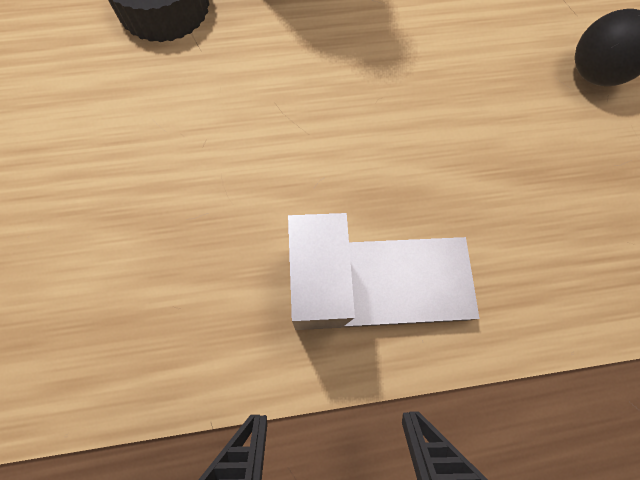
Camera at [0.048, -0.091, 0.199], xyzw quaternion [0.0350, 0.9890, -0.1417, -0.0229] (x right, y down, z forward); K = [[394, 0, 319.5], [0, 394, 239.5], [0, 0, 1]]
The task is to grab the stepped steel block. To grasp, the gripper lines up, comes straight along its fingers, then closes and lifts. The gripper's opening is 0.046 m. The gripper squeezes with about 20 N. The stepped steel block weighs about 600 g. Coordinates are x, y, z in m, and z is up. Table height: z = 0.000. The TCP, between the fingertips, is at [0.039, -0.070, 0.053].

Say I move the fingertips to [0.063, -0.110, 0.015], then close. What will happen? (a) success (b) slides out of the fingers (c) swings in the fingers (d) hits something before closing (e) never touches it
d

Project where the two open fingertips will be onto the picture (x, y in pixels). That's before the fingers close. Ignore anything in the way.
[219, 316] and [320, 315]

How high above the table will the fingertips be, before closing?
0.015 m

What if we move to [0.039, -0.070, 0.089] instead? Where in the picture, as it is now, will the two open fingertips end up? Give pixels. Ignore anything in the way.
[253, 442] and [435, 438]
